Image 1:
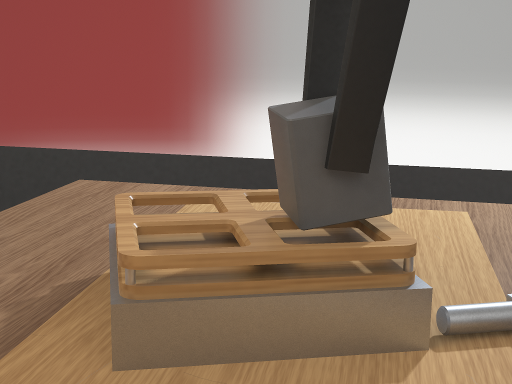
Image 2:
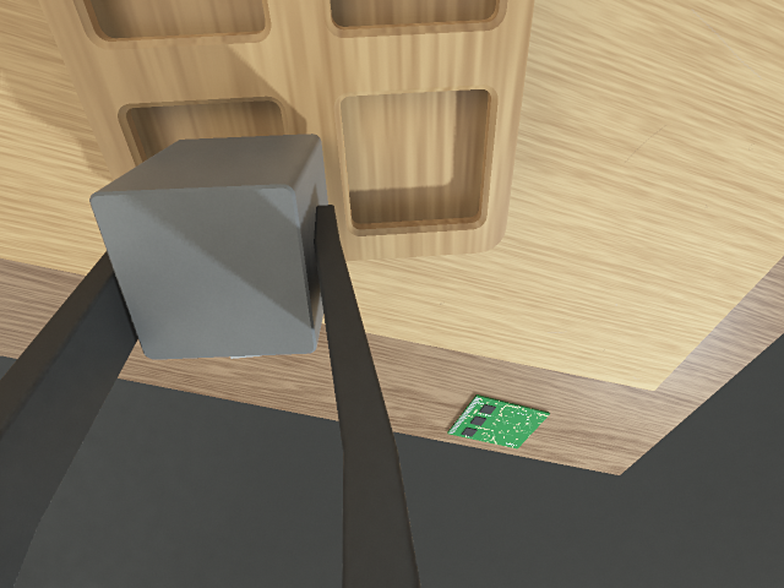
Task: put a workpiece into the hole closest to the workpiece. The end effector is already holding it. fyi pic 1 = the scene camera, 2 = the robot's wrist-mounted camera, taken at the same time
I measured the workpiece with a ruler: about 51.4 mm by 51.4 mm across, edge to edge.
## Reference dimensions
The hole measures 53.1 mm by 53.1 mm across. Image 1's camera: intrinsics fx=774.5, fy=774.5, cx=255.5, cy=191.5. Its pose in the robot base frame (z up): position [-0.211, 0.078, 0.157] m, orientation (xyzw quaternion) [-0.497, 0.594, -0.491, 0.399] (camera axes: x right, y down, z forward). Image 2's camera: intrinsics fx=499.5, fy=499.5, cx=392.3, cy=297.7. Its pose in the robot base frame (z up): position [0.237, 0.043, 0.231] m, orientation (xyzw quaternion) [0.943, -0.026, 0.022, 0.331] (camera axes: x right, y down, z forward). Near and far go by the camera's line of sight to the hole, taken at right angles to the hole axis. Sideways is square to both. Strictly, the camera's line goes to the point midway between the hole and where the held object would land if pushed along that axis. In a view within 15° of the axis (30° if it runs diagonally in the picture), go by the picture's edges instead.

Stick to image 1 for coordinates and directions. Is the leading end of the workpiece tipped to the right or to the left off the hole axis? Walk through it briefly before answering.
Leading end at (334, 210)
50 mm back along its center line: (324, 122)
If it were straight, that would be at (337, 120)
The difference has a component of 12.5 px to the left
At about 1.85 px/mm, that's 12.5 / 1.85 = 6.8 mm
Its tail end leans asin(6.8 / 50) = 8° that way, so its leading end points to the right
Answer: right
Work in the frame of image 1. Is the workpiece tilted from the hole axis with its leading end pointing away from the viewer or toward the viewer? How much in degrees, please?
away, 5°
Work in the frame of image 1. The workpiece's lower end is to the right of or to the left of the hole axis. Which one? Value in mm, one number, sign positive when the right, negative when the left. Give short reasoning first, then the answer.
Leading end at (334, 210), hole at (325, 228)
Gap along the axis ≈ 6.9 mm
Pushed straight in, it lands at (333, 222)
Its miss has a component of 8.1 px to the right
Scale that way ≈ 1.83 px/mm
Offset = 8.1 / 1.83 = 4.4 mm
Answer: 4.4
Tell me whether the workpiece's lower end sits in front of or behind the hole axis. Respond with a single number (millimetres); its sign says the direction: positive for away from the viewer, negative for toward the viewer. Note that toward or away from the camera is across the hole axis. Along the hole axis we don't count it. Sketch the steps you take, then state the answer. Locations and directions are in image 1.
Image 1: leading end at (334, 210), hole at (325, 228)
Image 2: leading end at (259, 206), hole at (219, 178)
Let g be the gap along the axis, d the offset away from image 1's camera, and s the offset to the right in image 1
s ≈ 4.4 mm
In image 1 it looks 10.7 mm out along the axis: 0.97 g + 0.24 d = 10.7
In image 2 it looks 16.7 mm across the axis (right is positive): 0.95 d + 0.33 s = 16.7
Solving: g = 7.1 mm, d = 16.1 mm
Answer: 16.1
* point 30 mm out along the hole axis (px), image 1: (327, 174)
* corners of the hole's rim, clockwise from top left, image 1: (267, 218), (357, 216), (389, 239), (288, 243)
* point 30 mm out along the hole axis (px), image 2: (199, 219)
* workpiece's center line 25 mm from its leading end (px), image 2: (243, 232)
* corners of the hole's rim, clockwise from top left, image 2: (120, 110), (278, 101), (301, 235), (169, 243)
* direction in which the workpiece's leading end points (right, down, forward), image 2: [-0.01, -0.50, 0.87]
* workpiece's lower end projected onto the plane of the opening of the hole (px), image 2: (262, 198)
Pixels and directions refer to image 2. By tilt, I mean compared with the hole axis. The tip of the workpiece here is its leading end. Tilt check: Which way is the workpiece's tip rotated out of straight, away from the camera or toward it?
The tip is rotated 6° away from the camera.
